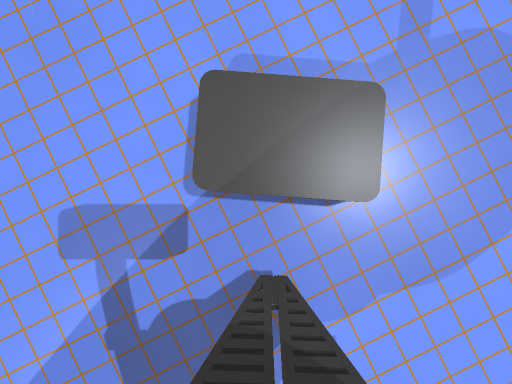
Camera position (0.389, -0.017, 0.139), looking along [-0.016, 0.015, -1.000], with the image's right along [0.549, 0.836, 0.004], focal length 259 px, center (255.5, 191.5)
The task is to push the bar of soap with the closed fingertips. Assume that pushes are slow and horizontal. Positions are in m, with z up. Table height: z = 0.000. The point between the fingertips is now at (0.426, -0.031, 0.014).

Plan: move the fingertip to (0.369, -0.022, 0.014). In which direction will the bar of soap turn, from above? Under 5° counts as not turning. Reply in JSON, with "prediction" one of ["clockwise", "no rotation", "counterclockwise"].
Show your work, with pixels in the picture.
The push goes from (273, 277) to (224, 168).
In the picture, it goes mostly up.
The center of mass is at (286, 141).
The push's line passes left of the center of mass.
Pushing up, left of the center of mass, turns it clockwise.
Answer: {"prediction": "clockwise"}

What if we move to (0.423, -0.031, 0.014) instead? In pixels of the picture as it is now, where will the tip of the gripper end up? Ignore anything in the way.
(268, 271)

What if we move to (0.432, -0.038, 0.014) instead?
(266, 295)

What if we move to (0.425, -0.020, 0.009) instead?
(288, 259)

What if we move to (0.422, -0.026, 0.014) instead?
(276, 264)

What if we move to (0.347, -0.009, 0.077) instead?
(186, 32)
